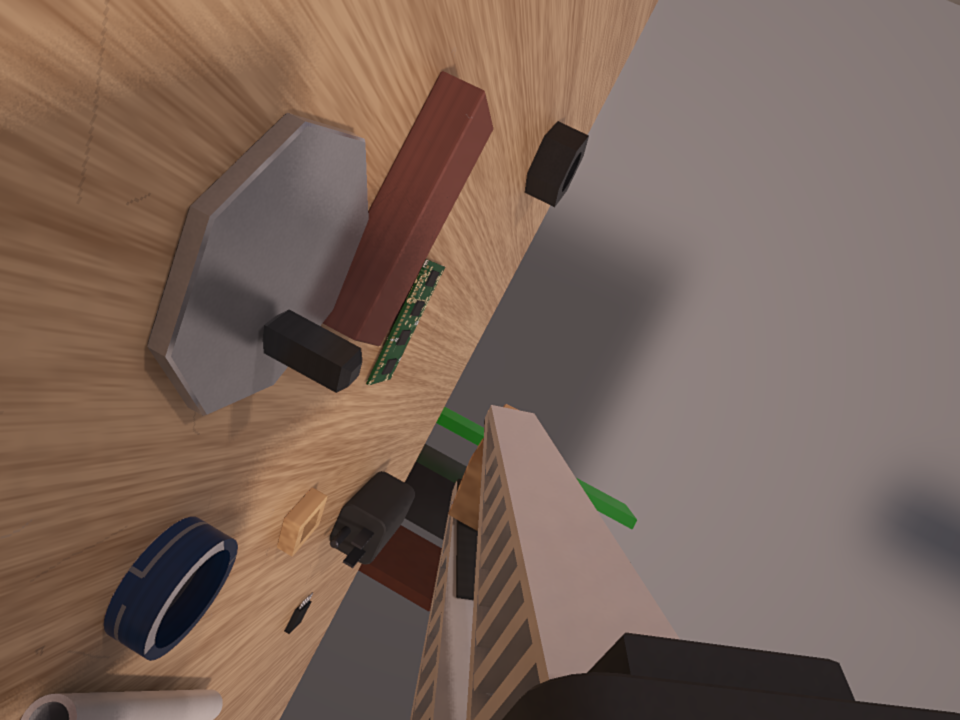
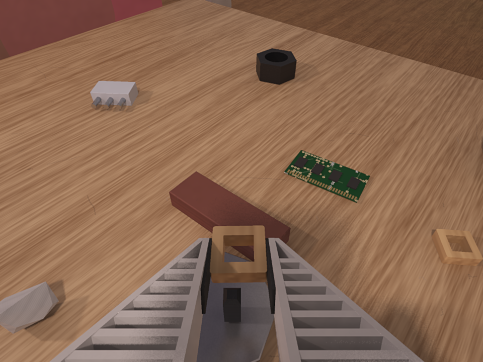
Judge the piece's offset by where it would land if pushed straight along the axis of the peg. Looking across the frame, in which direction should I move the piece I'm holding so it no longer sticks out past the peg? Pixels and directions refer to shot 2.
To the left.

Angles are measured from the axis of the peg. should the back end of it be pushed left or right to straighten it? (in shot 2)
right

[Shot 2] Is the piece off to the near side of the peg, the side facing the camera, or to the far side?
near

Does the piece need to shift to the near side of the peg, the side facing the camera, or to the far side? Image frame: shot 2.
far
